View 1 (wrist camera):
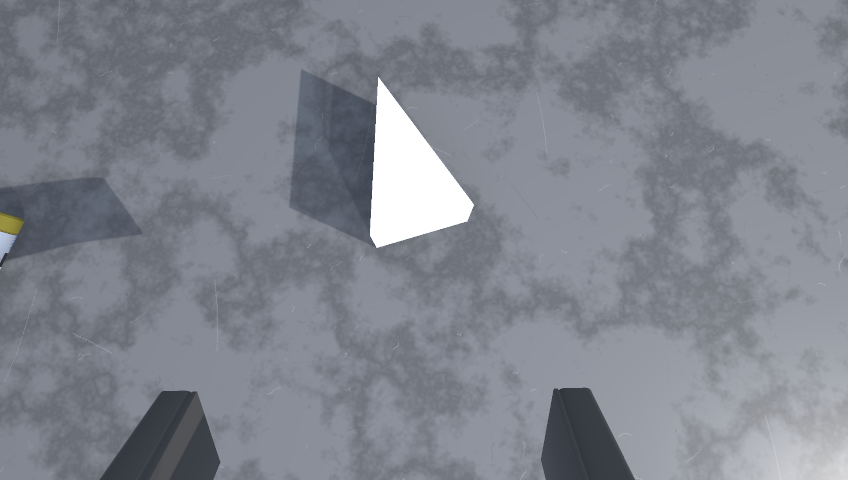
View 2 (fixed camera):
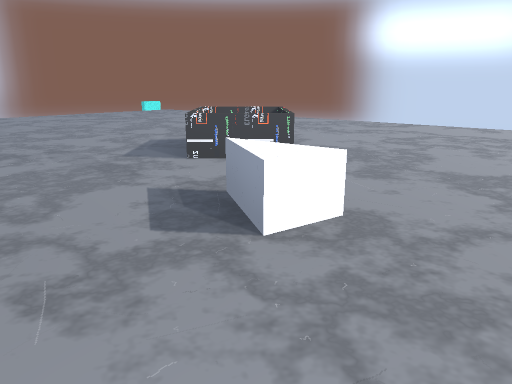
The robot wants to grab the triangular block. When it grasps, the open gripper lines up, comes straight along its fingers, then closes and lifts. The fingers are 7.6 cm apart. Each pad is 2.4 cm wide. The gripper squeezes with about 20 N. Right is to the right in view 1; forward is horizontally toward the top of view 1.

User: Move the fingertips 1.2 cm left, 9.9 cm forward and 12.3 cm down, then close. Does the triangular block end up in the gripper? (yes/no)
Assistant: no

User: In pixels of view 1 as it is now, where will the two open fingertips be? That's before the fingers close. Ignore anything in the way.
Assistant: [306, 177] and [452, 176]

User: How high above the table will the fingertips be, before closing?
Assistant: 1.0 cm
